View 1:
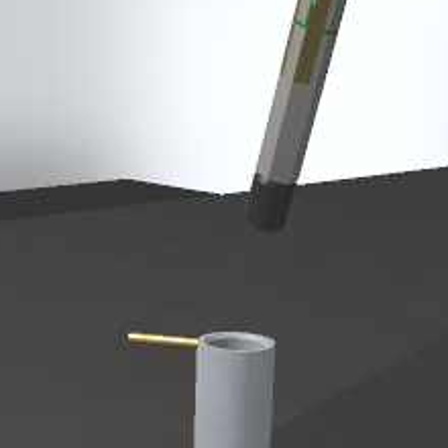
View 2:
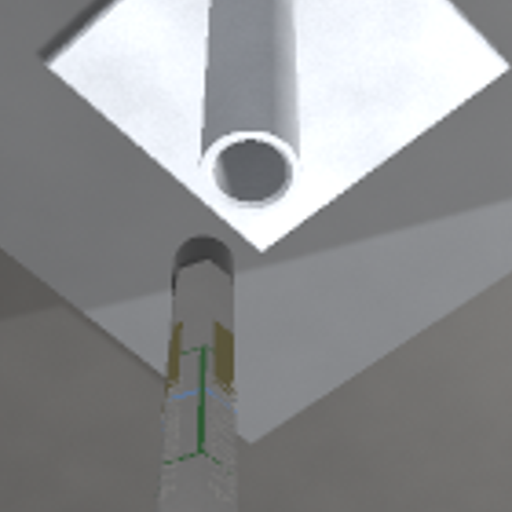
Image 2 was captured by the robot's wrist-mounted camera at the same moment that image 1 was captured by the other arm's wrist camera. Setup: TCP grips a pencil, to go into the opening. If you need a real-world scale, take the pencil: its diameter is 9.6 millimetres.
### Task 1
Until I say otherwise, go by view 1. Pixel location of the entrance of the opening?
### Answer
(236, 341)
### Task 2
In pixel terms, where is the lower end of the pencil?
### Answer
(264, 224)
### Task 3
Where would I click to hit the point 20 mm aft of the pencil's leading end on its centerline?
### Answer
(286, 137)
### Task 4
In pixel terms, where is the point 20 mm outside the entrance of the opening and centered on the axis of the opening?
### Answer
(240, 252)
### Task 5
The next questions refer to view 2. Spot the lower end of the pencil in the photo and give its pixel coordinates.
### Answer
(203, 262)
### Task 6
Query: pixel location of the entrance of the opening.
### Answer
(250, 174)
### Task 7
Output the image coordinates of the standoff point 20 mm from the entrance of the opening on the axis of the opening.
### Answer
(249, 243)
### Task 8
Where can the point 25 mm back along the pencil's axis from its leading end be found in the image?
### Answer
(201, 323)
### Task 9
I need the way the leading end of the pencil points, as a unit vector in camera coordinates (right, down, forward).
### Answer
[0.03, -0.37, 0.93]
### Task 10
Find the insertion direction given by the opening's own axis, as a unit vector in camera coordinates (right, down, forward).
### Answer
[0.04, -0.62, 0.78]
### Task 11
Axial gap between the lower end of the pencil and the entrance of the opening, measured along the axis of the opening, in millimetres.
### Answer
25.4 mm
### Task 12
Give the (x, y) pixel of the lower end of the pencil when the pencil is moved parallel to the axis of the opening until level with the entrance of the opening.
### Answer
(208, 173)
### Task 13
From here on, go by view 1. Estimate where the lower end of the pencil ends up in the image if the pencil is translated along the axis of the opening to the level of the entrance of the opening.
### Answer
(258, 336)
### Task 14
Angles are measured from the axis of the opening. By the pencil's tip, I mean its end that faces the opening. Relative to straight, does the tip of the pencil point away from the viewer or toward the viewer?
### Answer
away
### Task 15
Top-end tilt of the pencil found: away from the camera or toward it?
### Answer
The top end is tilted 12° toward the camera.
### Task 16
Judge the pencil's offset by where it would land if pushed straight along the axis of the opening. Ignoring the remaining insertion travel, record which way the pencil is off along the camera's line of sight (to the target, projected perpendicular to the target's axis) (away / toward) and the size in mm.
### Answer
Away, 5.2 mm
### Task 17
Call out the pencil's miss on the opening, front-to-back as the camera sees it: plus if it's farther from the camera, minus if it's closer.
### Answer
+5.2 mm
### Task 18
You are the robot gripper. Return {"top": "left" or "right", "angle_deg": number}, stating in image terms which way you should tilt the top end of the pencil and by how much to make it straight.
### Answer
{"top": "left", "angle_deg": 11}
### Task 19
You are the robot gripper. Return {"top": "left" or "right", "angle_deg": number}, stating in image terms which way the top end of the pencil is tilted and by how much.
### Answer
{"top": "right", "angle_deg": 11}
